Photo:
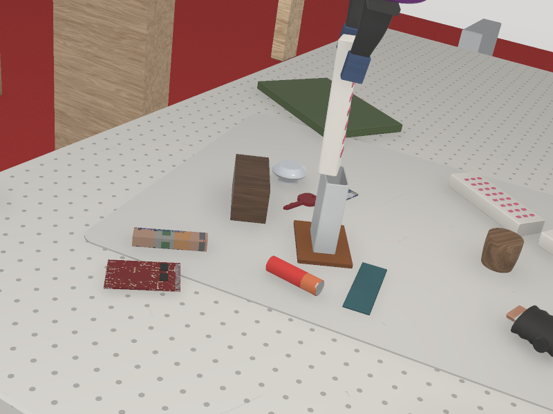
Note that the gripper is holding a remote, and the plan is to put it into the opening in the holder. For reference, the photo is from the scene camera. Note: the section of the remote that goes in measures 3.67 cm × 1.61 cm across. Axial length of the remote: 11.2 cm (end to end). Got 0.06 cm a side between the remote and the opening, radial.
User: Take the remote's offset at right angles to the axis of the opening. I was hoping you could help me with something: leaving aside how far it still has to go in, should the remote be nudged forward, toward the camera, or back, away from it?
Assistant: back

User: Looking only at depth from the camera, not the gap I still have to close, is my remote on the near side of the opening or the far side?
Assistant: It's on the near side.

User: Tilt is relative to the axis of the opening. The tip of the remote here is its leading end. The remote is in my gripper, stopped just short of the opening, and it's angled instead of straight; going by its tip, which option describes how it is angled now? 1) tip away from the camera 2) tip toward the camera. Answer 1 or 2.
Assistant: 2

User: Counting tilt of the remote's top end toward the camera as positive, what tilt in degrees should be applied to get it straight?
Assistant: 6.5°

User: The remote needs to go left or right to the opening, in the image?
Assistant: Right

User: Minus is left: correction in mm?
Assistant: 6.2 mm

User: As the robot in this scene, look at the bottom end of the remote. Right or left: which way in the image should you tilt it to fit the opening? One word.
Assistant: left

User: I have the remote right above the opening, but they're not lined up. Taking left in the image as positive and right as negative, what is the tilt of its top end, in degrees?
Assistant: 1.7°

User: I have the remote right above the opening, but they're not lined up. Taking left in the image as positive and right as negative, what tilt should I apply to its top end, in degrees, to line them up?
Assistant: -1.7°
